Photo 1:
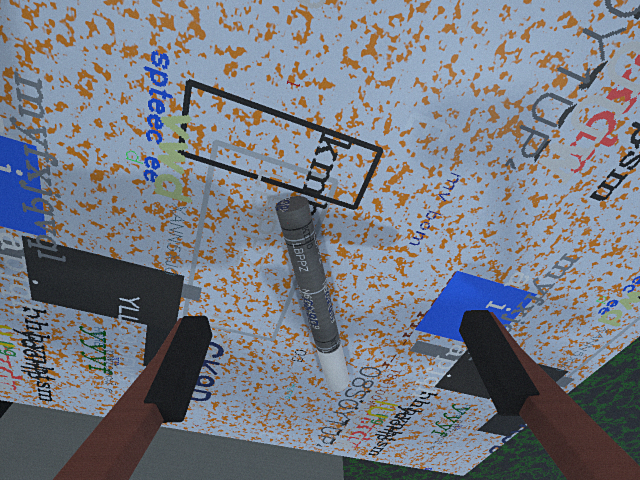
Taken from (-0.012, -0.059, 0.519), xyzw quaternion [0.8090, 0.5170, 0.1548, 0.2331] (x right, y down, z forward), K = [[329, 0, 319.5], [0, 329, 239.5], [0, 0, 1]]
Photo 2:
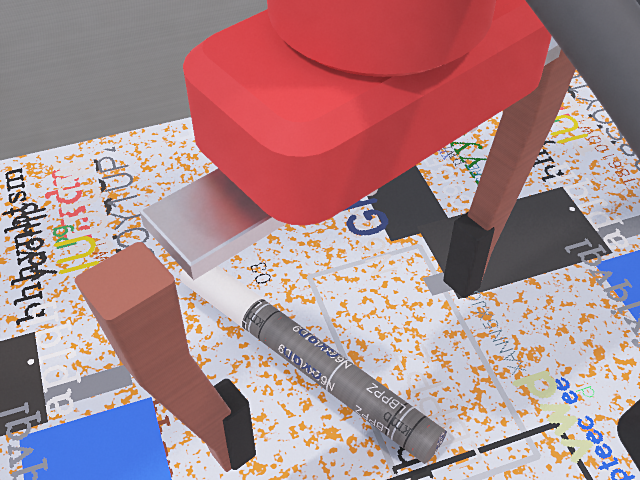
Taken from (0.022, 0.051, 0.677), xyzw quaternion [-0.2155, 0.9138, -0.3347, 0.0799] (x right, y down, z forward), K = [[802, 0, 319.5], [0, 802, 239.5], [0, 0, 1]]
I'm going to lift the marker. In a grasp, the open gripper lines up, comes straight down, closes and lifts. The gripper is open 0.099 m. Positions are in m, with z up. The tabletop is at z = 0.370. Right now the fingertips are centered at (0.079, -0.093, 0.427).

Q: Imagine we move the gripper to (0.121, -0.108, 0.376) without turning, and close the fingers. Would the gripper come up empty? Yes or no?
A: No

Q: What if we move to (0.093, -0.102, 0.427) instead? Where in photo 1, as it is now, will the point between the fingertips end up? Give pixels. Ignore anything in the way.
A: (328, 350)

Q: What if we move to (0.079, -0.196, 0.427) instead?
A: (131, 390)
